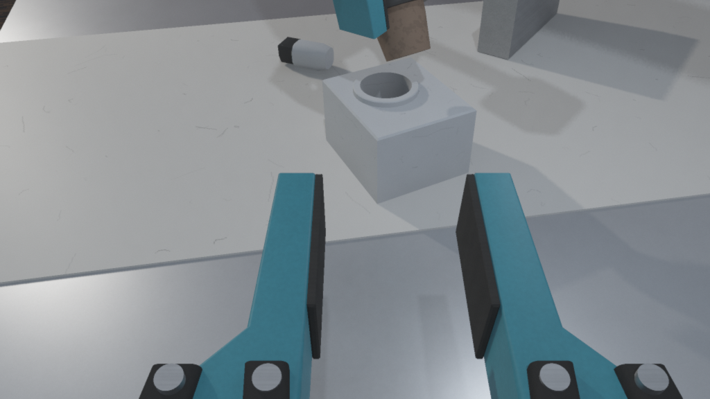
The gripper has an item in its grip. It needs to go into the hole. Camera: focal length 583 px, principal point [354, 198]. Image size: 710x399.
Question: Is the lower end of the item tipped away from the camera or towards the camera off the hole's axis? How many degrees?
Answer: towards, 28 degrees
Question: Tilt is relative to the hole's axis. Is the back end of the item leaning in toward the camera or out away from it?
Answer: away
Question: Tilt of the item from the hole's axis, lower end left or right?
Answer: right
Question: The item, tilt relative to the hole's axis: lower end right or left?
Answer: right
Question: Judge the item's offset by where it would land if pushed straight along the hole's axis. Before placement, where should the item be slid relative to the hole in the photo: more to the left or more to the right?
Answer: It should be slid more to the left.
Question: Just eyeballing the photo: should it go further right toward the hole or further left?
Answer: It should go further left.
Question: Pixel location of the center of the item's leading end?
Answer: [408, 55]
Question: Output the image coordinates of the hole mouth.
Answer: [385, 84]
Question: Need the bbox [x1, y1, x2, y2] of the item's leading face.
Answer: [386, 48, 430, 61]
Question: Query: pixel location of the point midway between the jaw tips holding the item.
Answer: [396, 7]
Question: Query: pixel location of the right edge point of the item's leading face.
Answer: [430, 48]
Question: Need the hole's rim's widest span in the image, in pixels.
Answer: 52 px
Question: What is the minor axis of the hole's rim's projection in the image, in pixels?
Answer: 26 px
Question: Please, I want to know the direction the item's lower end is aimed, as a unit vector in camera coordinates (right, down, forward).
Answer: [0.28, 0.94, 0.19]
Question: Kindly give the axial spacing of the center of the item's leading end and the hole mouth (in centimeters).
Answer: 1.6 cm
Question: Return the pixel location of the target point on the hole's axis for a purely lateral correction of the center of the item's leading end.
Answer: [386, 52]
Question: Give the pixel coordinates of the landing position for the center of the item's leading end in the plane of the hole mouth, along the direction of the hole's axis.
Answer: [407, 87]
